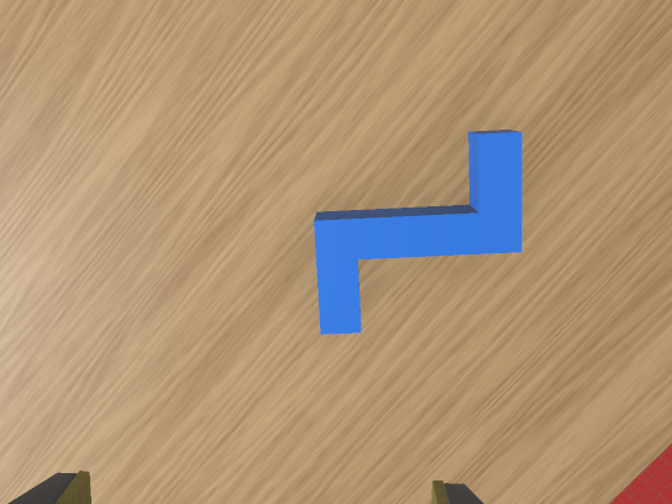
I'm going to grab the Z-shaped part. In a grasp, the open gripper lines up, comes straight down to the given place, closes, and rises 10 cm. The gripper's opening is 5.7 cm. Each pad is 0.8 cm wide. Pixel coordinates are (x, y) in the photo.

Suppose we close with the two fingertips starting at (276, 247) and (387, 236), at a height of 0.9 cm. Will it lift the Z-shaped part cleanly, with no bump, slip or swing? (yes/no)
no
